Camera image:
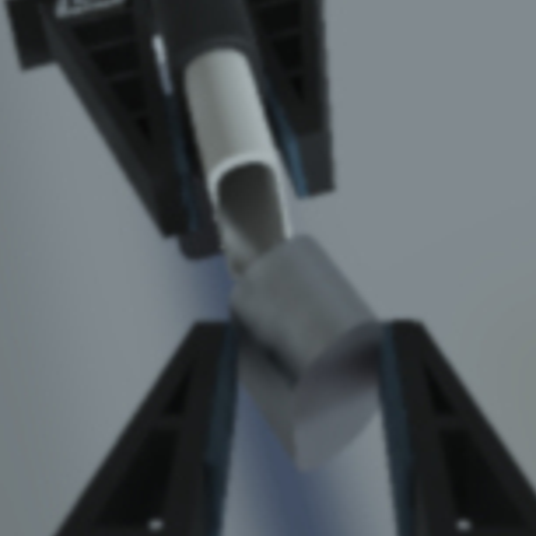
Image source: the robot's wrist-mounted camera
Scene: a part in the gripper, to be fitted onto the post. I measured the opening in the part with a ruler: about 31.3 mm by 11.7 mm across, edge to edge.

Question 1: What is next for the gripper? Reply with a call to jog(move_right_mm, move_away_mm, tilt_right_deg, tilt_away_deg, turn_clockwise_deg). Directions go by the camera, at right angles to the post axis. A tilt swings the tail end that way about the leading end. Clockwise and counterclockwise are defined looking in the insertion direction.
jog(0.3, -5.7, -20, -9, -2)

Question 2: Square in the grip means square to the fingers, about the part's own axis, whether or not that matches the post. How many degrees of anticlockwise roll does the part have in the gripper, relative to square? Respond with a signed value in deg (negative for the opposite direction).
1.2

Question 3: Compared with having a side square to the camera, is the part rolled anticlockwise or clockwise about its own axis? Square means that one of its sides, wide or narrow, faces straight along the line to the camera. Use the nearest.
Clockwise

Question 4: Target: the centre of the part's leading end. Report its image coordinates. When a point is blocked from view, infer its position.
[275, 310]

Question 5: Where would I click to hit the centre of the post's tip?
[253, 221]

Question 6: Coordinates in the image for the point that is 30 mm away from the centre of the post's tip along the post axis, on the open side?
[301, 399]

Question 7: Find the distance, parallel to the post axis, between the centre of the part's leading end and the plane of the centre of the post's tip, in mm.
12.2 mm

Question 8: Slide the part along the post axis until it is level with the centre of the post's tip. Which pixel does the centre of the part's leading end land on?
[257, 244]
